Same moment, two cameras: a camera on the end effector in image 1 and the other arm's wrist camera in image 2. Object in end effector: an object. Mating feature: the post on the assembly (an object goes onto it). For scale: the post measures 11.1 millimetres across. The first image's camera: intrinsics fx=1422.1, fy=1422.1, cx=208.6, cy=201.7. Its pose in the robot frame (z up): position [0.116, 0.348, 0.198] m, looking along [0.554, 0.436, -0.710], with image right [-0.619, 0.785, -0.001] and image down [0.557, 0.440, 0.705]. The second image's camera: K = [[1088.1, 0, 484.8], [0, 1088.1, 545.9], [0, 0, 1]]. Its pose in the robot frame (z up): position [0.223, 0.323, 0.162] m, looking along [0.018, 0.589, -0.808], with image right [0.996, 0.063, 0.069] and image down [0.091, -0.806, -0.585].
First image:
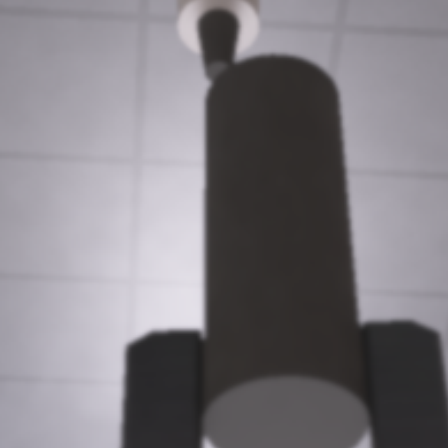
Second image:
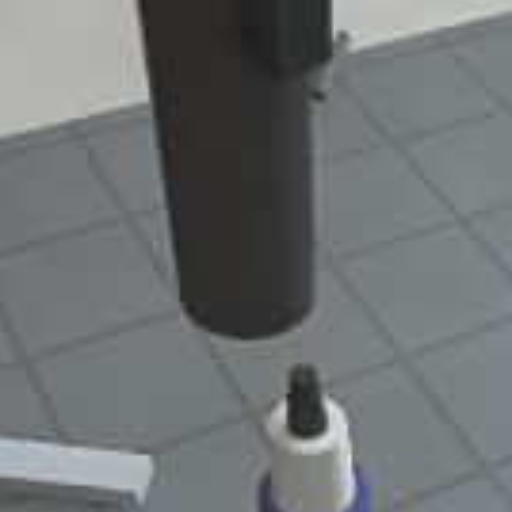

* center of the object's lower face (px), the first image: [272, 102]
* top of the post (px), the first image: [218, 72]
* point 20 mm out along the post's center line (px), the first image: [219, 190]
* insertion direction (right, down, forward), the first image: [0.00, -0.70, 0.71]
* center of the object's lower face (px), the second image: [248, 296]
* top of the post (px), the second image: [302, 373]
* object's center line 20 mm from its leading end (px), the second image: [235, 141]
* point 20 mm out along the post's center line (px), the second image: [290, 239]
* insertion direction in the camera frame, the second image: [-0.07, 0.59, 0.81]
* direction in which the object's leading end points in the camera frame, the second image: [-0.11, 0.60, 0.79]
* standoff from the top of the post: 8.9 mm
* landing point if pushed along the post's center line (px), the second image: [256, 352]
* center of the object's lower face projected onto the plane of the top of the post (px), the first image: [269, 52]
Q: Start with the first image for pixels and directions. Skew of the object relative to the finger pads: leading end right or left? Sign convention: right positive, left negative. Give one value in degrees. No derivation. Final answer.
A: 0
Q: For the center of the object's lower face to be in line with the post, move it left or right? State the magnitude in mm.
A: left, 6.1 mm
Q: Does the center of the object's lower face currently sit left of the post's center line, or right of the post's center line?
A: right
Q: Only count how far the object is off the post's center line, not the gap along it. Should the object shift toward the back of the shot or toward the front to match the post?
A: Toward the back
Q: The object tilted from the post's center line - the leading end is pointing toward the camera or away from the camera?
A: toward
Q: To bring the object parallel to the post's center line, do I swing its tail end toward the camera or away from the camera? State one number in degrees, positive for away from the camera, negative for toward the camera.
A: -3
